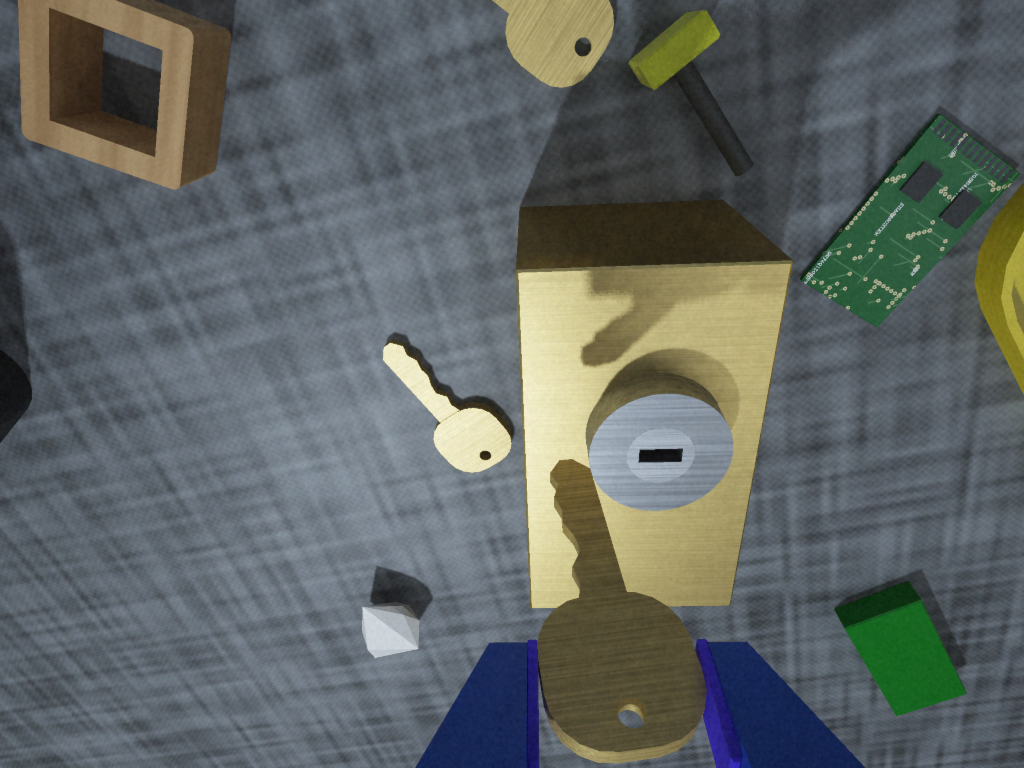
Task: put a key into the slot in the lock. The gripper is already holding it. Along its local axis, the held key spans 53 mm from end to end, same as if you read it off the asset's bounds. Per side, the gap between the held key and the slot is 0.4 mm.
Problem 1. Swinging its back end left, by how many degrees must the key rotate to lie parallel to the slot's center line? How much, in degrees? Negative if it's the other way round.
+6

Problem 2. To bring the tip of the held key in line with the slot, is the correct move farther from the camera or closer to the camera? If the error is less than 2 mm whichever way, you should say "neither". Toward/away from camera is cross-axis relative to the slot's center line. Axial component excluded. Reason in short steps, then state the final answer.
Tip at (565, 464), slot at (660, 455)
Gap along the axis ≈ 10.5 mm
Pushed straight in, it lands at (563, 434)
Its miss has a component of 38.3 px closer to the camera
Scale that way ≈ 3.84 px/mm
Offset = 38.3 / 3.84 = 10.0 mm
=> farther

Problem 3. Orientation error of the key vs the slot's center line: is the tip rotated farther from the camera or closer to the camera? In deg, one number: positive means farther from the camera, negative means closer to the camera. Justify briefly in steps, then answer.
Tip at (565, 464)
50 mm back along its center line: (633, 729)
If it were straight, that would be at (584, 698)
The difference has a component of 45.2 px farther from the camera
At about 4.73 px/mm, that's 45.2 / 4.73 = 9.6 mm
Its back end leans asin(9.6 / 50) = 11° that way, so its tip points closer to the camera
=> -11

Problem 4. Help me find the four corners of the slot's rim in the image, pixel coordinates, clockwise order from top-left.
(639, 449), (683, 448), (681, 461), (638, 462)

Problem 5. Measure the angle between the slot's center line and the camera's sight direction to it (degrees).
37

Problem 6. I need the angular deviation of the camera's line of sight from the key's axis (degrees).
47
